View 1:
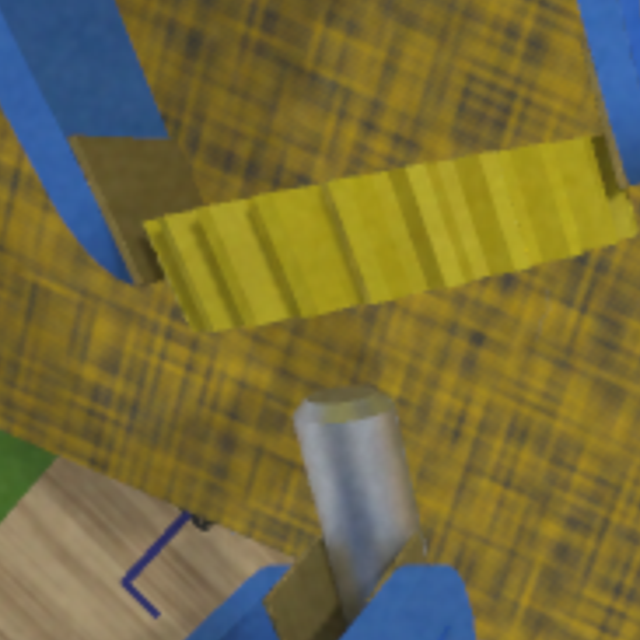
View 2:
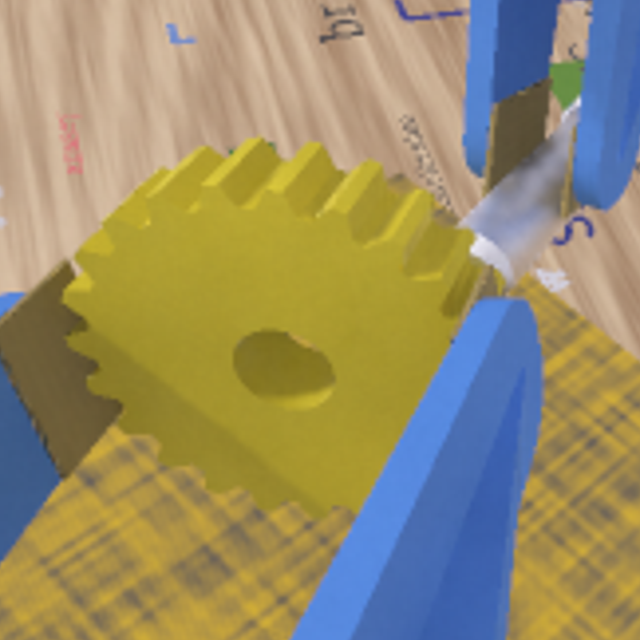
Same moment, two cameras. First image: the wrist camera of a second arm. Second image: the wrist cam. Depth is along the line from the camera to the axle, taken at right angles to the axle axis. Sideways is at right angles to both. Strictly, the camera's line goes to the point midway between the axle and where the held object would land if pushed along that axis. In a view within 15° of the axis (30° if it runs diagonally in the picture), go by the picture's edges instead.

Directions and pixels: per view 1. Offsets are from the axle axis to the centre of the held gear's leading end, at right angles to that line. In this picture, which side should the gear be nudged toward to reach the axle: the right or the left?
It should be nudged toward the left.
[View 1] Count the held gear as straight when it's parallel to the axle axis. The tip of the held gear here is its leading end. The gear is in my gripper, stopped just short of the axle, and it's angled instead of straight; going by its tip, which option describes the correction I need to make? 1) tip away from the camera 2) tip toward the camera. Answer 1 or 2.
1
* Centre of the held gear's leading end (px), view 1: (429, 276)
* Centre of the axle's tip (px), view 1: (341, 394)
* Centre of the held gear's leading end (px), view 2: (321, 315)
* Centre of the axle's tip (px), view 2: (467, 276)
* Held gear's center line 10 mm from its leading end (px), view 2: (290, 361)
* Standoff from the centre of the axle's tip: 14.8 mm
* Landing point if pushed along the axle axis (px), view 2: (378, 261)
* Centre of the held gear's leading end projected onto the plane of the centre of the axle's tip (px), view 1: (450, 390)
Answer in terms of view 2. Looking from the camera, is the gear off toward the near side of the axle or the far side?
Far side
